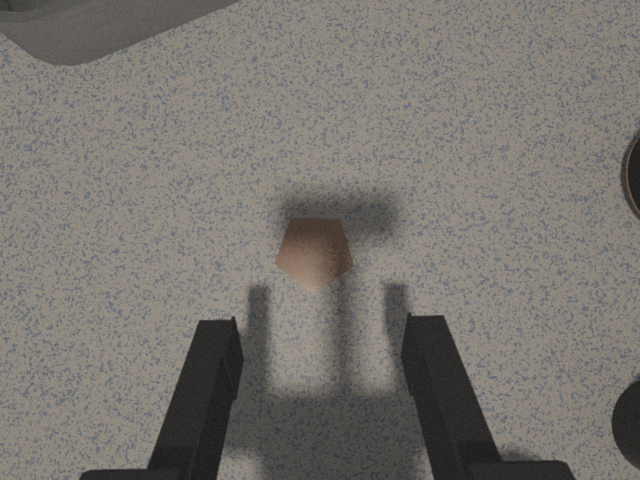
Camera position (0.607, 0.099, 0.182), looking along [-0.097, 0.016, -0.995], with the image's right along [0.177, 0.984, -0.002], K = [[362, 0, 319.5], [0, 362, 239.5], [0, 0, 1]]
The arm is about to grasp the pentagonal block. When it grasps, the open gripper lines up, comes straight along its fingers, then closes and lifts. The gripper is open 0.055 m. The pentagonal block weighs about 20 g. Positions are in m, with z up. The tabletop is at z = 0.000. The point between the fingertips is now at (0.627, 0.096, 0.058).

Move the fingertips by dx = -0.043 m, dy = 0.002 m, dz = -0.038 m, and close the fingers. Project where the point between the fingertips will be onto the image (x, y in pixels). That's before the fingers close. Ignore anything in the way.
(308, 226)

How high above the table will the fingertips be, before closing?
0.021 m

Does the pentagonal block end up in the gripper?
Yes.

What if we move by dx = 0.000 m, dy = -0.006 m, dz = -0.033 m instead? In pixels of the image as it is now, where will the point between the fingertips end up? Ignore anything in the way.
(306, 326)

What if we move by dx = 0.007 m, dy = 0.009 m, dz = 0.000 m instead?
(352, 354)

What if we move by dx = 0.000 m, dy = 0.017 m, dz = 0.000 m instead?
(371, 327)

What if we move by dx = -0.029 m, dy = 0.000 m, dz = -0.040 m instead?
(310, 257)

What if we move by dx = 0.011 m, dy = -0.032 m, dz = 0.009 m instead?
(226, 397)

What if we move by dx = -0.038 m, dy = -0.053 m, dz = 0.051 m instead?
(31, 236)

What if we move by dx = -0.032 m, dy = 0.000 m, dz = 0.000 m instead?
(305, 243)
